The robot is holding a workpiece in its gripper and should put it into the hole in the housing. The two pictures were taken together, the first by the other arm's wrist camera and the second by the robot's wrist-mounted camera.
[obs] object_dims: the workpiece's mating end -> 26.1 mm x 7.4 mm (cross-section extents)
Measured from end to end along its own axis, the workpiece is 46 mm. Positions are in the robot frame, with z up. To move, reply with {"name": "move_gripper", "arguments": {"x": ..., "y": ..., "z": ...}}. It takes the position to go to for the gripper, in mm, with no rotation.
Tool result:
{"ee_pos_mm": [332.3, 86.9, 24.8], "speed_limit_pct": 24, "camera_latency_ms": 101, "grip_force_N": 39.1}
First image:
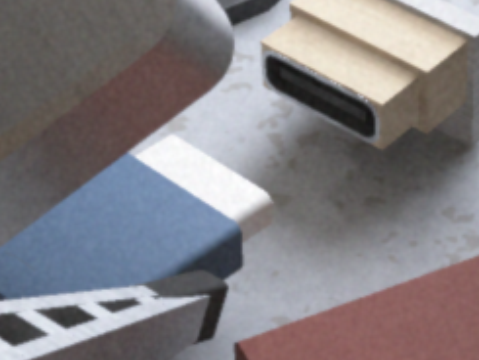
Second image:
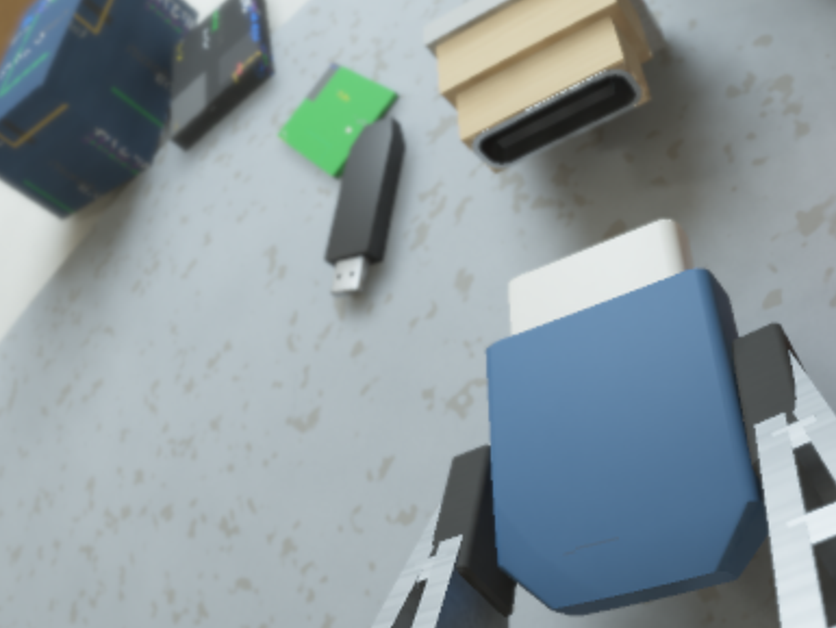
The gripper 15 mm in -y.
{"name": "move_gripper", "arguments": {"x": 332.3, "y": 71.9, "z": 24.8}}
